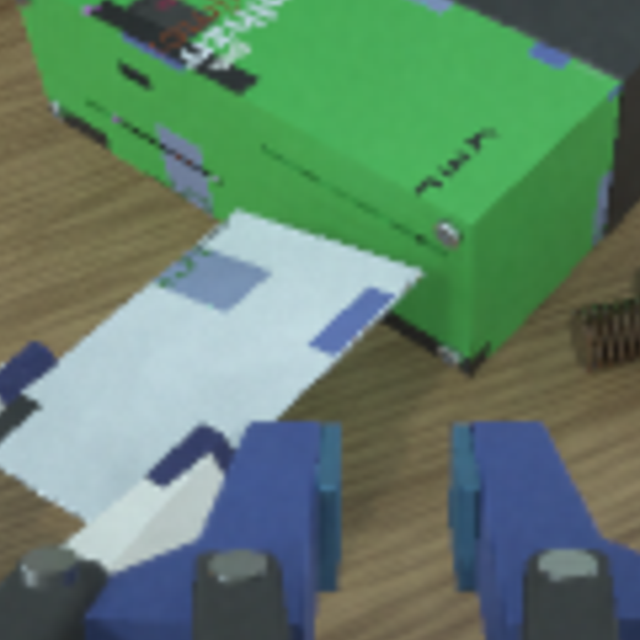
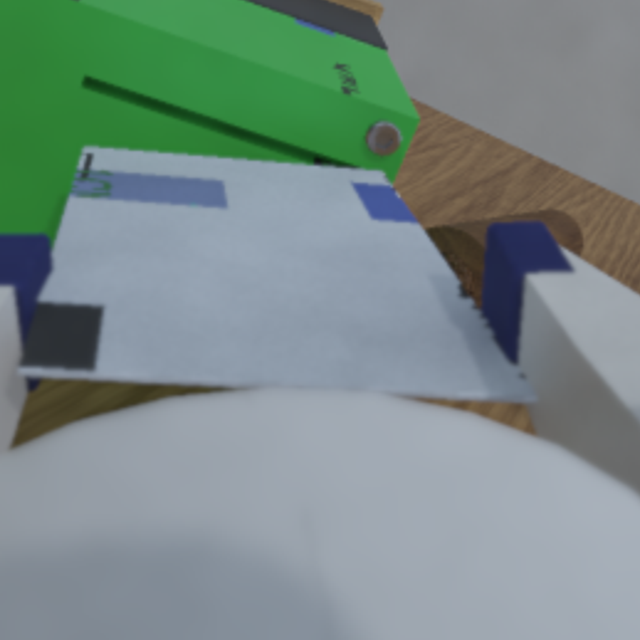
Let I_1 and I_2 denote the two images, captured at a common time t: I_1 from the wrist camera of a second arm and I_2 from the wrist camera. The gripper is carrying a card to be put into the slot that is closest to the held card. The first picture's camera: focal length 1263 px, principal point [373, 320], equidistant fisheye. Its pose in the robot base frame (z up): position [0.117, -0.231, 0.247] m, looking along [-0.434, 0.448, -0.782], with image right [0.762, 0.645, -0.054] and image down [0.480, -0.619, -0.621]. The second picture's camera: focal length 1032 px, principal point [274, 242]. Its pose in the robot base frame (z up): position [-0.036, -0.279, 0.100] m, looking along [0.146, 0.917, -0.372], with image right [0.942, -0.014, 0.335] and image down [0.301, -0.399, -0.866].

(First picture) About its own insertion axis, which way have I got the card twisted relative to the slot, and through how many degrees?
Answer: Counterclockwise, through 13 degrees.
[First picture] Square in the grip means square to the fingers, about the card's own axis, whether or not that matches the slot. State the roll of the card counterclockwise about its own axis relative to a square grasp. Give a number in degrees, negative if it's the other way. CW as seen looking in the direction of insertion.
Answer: -8
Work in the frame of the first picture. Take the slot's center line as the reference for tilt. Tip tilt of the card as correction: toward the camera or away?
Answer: As correction, the tip should be tilted 6° toward the camera.
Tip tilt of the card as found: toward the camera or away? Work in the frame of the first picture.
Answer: As found, the tip is tilted 6° away from the camera.
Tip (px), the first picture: [325, 239]
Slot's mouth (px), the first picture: [349, 198]
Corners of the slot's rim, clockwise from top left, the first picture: [260, 143], [446, 251], [446, 258], [261, 151]
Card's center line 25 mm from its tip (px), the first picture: [251, 306]
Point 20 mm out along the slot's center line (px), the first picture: [289, 251]
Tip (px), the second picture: [235, 161]
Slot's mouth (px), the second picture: [224, 128]
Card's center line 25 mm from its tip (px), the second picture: [245, 203]
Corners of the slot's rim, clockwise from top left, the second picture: [84, 74], [363, 168], [358, 179], [80, 87]
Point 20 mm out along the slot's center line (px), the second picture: [221, 163]
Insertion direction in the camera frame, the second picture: [-0.01, -0.40, 0.92]
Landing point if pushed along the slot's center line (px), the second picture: [236, 141]
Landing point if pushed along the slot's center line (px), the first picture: [360, 209]
